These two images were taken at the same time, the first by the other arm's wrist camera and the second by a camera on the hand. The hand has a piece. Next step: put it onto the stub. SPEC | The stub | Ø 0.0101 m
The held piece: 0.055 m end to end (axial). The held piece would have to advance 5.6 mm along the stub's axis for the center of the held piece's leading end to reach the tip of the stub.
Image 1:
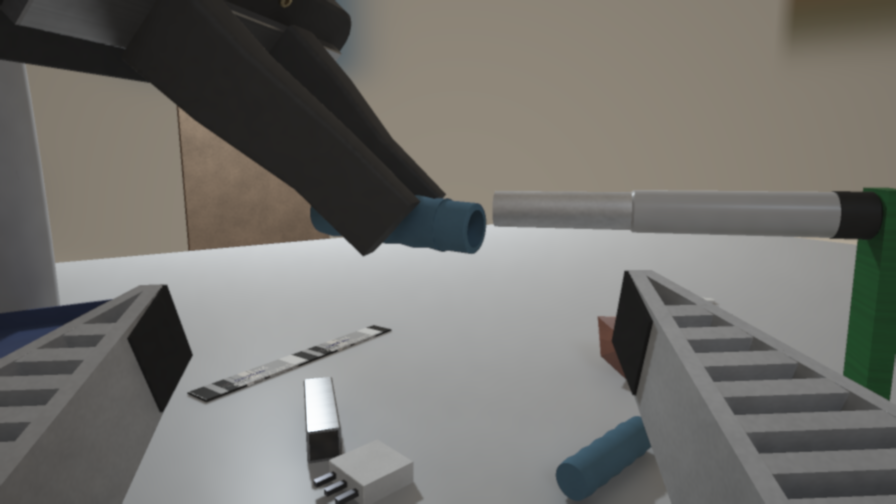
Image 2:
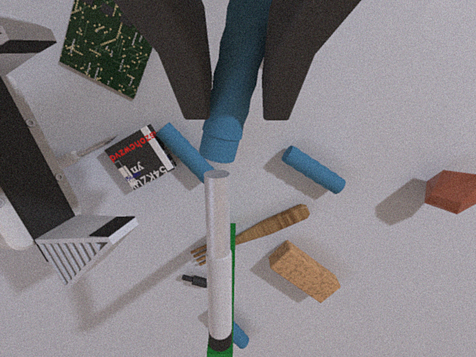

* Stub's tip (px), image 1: (495,208)
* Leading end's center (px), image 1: (475,228)
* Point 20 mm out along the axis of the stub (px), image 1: (427,207)
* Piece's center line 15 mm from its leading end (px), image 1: (430,223)
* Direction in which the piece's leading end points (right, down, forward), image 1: [0.88, 0.12, -0.45]
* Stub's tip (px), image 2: (216,173)
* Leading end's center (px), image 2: (216,156)
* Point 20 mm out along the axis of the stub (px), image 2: (215,122)
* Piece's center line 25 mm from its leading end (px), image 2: (231,93)
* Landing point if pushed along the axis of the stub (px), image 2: (217,169)
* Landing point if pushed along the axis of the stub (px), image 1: (495,229)

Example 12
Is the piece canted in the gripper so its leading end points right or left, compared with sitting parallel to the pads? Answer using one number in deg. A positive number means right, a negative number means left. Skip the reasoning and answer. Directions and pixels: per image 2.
-14

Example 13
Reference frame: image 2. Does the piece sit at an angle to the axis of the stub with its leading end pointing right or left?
Left

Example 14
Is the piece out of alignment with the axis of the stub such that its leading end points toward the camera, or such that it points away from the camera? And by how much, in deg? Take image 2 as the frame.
4° away

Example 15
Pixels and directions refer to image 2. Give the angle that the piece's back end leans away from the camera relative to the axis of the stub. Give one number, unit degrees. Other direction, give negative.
-4

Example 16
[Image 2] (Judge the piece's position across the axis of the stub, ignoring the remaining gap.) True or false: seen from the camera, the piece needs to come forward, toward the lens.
True
